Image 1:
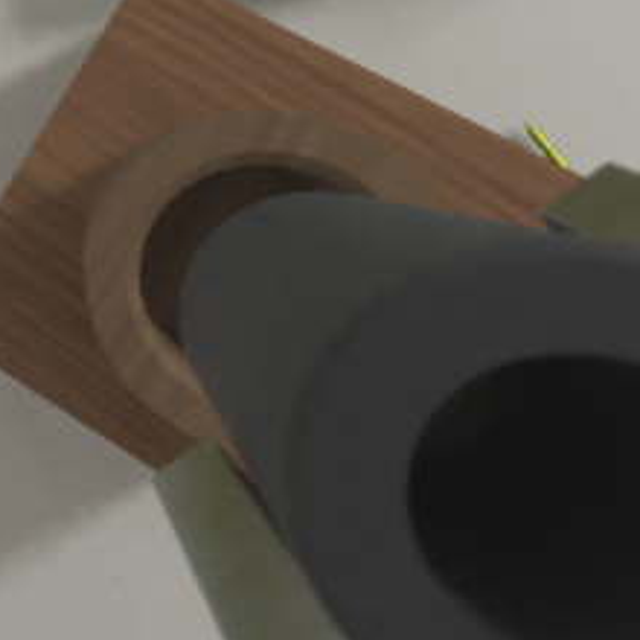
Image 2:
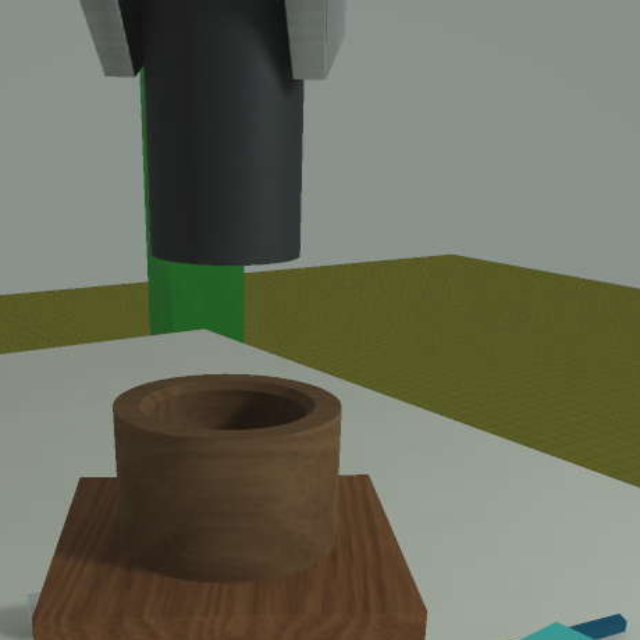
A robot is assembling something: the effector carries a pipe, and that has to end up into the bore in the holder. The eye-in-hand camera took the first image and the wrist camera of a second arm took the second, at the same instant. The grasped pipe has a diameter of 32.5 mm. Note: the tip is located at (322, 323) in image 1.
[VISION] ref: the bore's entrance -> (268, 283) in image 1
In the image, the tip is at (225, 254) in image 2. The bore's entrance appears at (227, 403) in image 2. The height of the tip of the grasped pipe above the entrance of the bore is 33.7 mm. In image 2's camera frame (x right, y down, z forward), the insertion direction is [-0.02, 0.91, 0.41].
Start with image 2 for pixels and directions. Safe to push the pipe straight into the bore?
Yes. It's lined up and straight, so guide it straight in.
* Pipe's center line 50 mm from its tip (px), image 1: (470, 428)
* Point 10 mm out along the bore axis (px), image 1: (281, 292)
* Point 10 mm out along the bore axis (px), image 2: (227, 360)
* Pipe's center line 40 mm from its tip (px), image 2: (224, 48)
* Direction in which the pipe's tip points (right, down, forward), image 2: [-0.02, 0.91, 0.41]
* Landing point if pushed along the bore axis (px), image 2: (226, 403)
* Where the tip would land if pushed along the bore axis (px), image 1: (272, 287)
